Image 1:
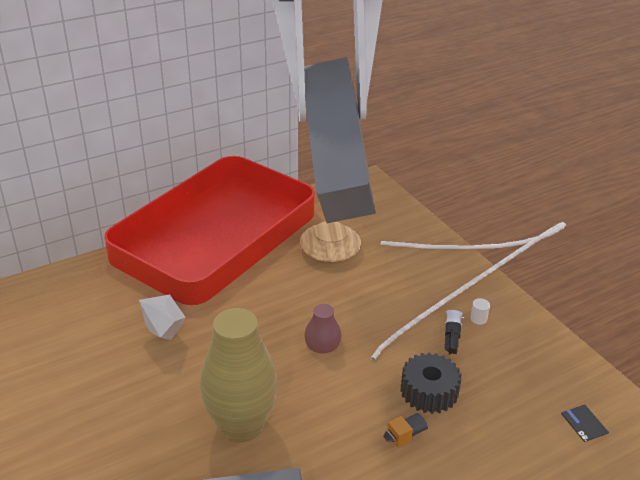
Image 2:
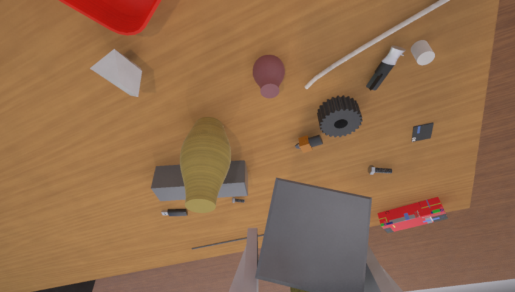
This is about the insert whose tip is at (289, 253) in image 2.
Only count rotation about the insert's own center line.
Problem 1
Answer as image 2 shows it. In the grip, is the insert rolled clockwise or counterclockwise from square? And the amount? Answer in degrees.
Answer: clockwise, 14 degrees
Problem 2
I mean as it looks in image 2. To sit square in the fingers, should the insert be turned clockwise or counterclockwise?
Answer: counterclockwise
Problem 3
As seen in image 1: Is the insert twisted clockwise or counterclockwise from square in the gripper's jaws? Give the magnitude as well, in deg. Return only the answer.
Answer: counterclockwise, 14 degrees
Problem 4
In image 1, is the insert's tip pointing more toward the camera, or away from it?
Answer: toward
